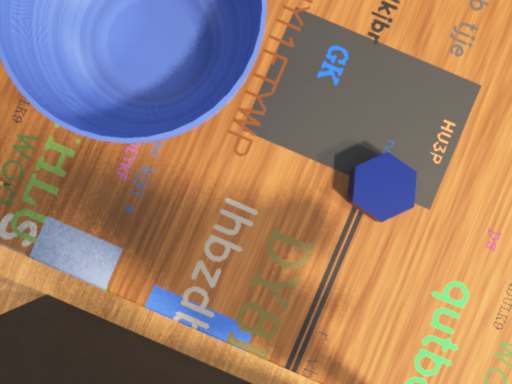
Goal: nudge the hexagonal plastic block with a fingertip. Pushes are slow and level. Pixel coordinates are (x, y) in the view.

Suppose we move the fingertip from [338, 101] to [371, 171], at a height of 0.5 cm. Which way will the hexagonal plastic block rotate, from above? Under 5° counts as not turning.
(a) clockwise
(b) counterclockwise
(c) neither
c
